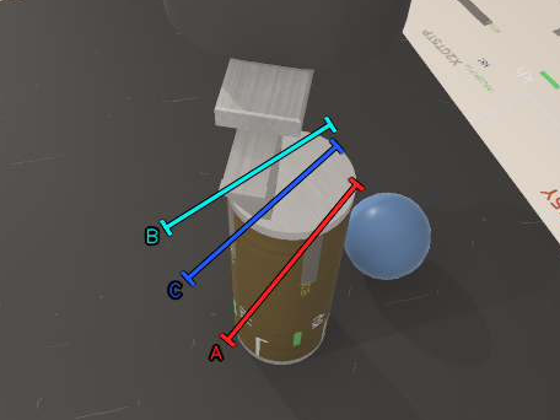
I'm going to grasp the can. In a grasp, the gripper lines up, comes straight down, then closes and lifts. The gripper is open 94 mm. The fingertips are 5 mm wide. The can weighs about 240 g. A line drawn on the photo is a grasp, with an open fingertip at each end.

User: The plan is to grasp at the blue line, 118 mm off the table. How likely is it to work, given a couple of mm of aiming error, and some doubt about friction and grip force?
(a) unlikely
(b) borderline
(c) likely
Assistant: c
